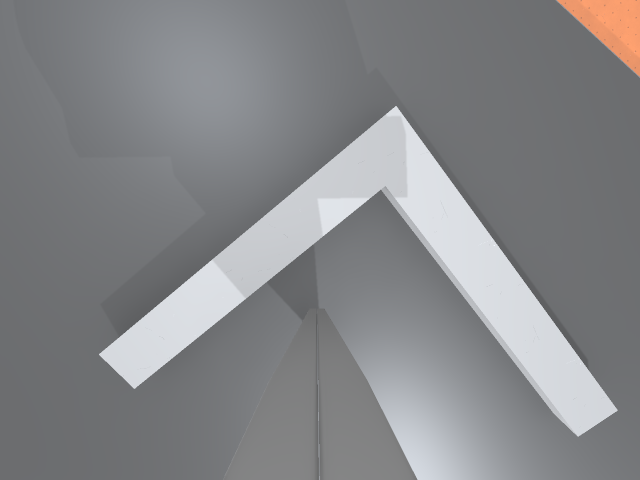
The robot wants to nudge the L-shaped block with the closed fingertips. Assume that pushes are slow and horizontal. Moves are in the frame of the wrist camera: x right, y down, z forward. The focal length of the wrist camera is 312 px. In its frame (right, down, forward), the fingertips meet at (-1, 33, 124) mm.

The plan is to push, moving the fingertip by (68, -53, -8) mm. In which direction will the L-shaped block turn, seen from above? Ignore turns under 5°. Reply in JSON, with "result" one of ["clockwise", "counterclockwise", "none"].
{"result": "none"}
